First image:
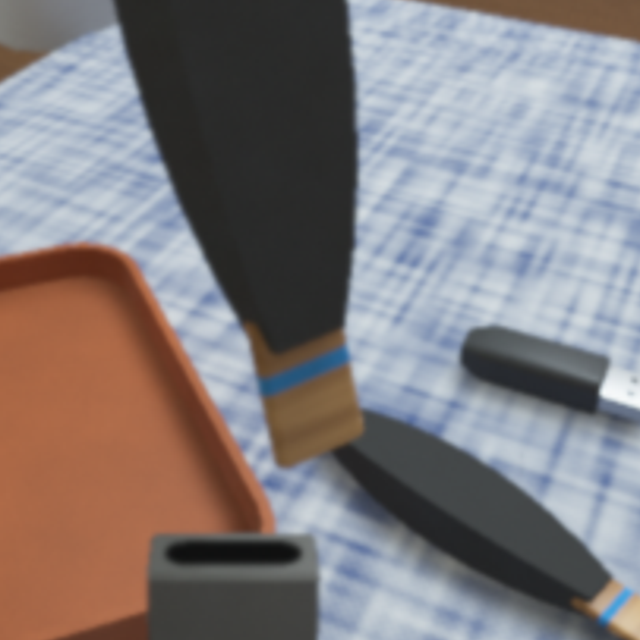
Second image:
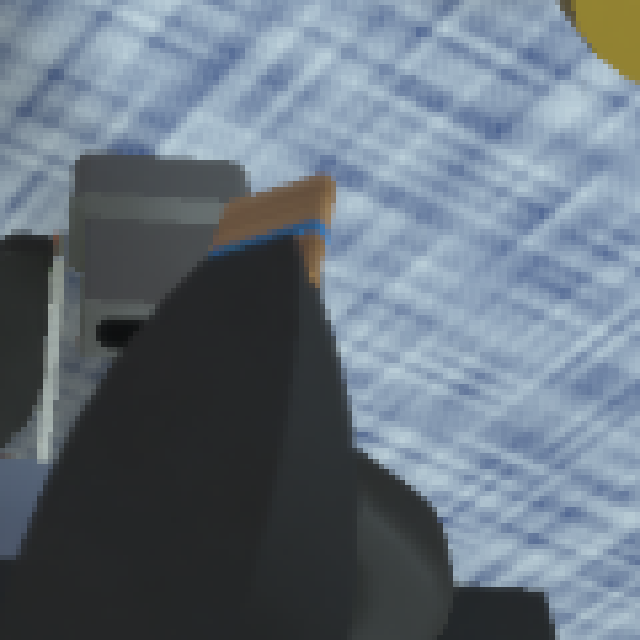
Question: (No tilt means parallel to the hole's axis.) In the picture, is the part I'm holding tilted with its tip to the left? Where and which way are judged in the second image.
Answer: No

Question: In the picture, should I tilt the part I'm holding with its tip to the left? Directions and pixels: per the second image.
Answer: Yes

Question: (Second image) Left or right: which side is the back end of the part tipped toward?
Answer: Left

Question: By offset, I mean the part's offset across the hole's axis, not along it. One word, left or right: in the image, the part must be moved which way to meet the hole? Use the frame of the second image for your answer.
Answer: left

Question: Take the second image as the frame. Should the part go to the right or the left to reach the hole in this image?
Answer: The left

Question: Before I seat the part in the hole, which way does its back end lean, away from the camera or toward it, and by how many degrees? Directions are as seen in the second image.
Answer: Toward the camera, by 5 degrees.

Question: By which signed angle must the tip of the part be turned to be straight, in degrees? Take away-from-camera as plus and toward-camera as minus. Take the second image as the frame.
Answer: -5°

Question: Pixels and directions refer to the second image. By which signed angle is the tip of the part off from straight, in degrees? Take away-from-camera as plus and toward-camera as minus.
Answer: +5°

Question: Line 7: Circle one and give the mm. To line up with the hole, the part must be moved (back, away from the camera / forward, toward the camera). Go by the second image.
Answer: Back, away from the camera, 14.3 mm

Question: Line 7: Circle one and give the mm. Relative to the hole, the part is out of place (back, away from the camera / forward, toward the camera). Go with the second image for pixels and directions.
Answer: Forward, toward the camera, 14.3 mm

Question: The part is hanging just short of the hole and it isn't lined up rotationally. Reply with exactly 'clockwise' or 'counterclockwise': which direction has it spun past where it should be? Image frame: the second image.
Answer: counterclockwise

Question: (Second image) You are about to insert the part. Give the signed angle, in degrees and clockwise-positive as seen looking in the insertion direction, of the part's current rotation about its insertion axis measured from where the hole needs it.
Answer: -30°
